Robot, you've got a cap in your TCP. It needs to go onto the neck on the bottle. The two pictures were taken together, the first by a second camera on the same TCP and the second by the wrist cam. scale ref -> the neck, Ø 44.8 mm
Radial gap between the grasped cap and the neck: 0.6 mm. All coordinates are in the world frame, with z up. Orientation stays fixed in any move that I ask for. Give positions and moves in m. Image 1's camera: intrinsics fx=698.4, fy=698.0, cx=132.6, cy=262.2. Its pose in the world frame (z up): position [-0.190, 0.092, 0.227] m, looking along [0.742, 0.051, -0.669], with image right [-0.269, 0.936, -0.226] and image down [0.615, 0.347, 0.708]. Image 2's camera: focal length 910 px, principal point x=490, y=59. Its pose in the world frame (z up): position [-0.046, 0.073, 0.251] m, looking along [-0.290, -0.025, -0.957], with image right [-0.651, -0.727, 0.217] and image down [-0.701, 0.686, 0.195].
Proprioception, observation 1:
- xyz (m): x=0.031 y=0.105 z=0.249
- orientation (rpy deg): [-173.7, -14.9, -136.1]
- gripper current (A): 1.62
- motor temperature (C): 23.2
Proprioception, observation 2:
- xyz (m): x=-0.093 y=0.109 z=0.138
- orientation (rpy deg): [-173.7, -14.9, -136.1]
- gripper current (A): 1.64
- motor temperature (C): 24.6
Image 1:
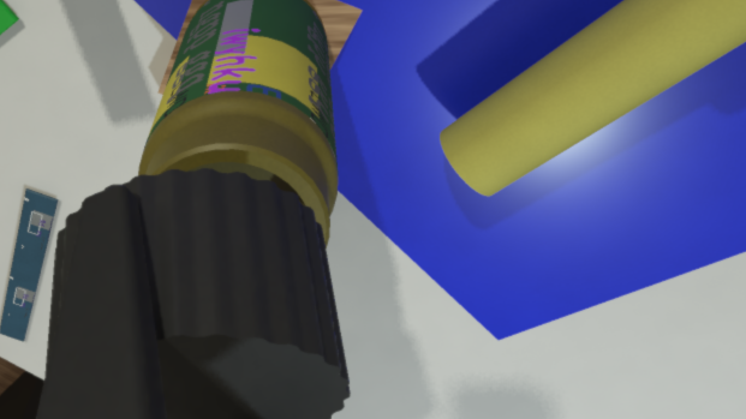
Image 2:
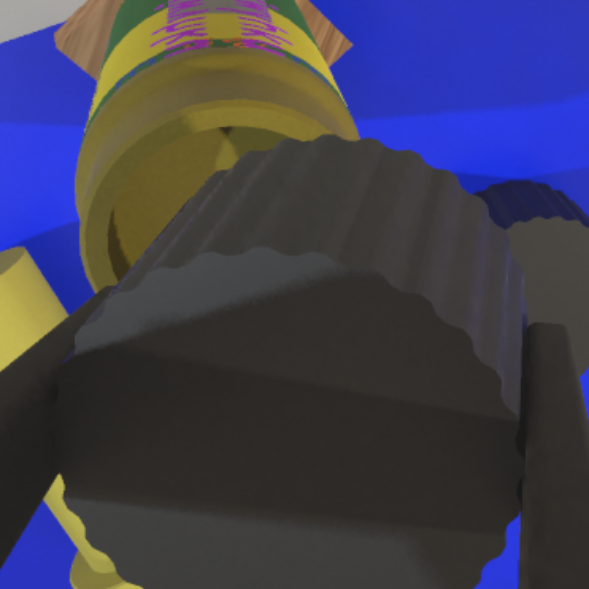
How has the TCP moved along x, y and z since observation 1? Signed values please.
x=-0.124 y=0.004 z=-0.111

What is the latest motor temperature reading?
24.6 C

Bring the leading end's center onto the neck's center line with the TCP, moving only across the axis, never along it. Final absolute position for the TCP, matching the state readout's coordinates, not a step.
x=-0.084 y=0.119 z=0.139
